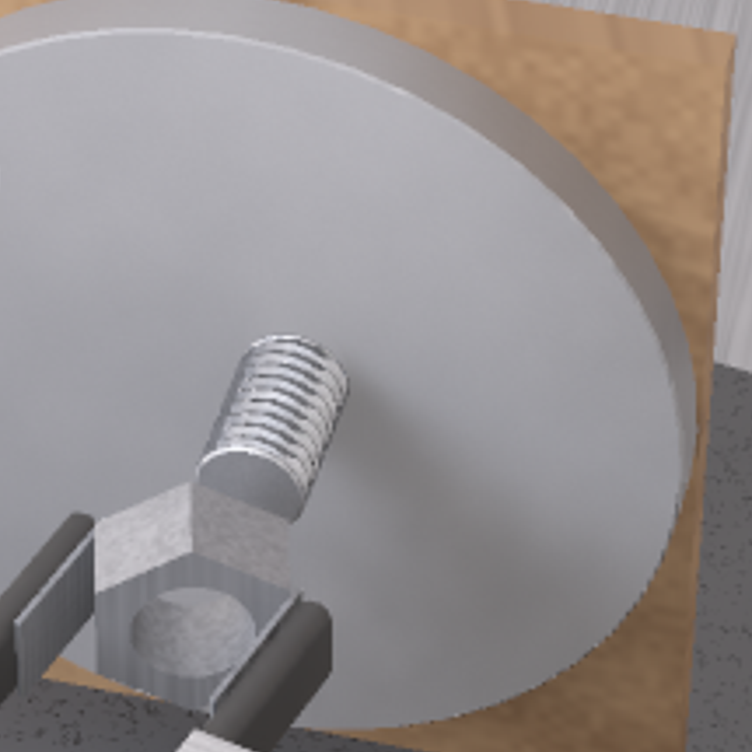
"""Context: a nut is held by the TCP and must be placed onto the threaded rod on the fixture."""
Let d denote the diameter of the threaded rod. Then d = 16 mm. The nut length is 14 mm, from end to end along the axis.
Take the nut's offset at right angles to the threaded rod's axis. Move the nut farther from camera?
No
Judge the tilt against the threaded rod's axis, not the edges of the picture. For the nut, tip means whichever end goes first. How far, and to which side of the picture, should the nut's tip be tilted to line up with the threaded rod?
16° to the right
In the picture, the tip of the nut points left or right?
left
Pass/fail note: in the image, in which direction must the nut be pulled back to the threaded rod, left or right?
Right
